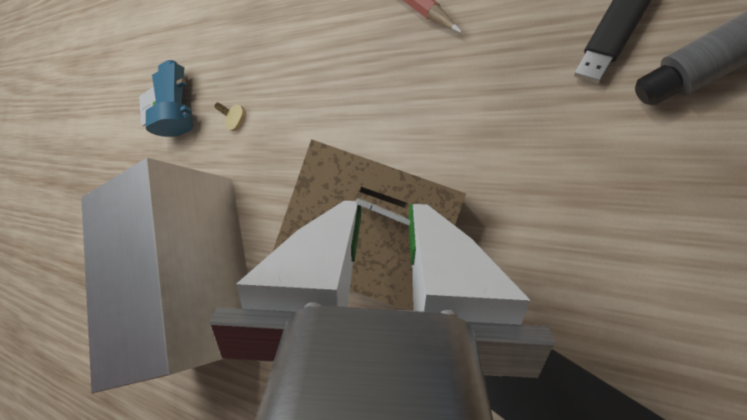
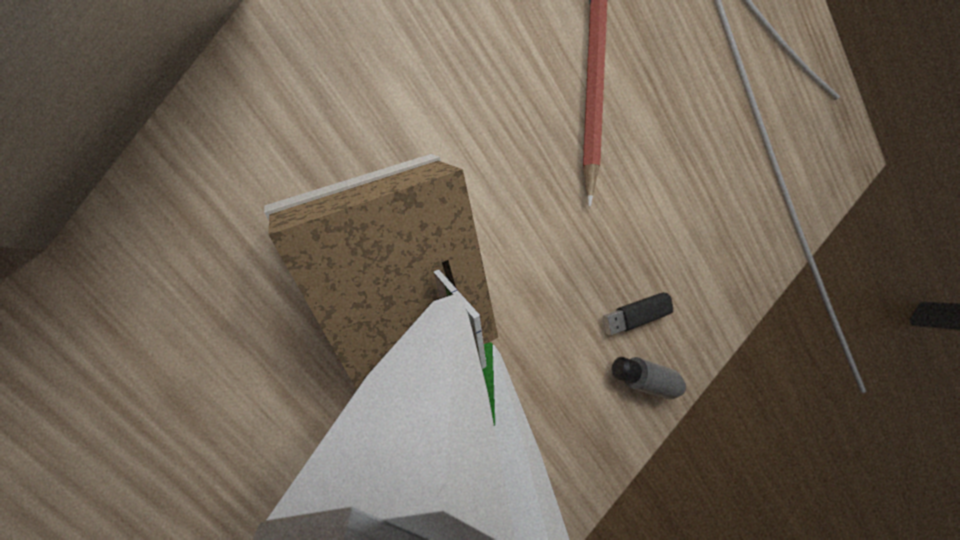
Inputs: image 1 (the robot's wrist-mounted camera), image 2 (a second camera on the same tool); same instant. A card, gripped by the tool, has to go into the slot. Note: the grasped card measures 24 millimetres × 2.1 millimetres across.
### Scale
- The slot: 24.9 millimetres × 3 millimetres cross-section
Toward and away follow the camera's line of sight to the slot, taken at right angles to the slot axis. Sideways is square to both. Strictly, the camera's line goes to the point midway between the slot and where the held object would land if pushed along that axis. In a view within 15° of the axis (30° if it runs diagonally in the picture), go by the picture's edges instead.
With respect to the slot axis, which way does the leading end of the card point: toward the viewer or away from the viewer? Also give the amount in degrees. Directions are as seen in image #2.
Toward, 4 degrees
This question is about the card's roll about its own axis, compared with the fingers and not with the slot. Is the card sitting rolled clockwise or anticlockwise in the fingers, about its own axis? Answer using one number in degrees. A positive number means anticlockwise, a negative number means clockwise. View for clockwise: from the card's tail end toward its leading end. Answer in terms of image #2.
-20
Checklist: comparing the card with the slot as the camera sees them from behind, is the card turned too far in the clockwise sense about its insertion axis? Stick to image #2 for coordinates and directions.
Yes
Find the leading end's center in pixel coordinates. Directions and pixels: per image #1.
(379, 208)
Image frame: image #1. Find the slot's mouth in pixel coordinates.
(383, 197)
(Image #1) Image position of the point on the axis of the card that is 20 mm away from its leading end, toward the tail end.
(381, 210)
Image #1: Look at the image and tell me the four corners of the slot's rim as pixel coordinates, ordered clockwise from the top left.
(361, 186), (407, 202), (405, 208), (359, 192)
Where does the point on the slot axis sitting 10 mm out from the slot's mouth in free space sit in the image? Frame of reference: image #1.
(383, 197)
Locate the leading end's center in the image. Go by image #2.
(441, 295)
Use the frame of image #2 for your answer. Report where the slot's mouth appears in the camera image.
(452, 286)
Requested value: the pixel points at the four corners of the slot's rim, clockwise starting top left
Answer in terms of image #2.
(441, 262), (448, 259), (461, 308), (455, 311)
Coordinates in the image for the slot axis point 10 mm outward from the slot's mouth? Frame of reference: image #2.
(462, 297)
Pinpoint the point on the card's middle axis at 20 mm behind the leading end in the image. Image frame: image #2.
(464, 323)
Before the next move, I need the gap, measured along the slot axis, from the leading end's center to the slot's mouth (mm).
2.2 mm
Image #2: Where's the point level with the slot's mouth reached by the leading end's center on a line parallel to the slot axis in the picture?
(439, 292)
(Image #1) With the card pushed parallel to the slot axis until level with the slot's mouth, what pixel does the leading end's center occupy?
(379, 208)
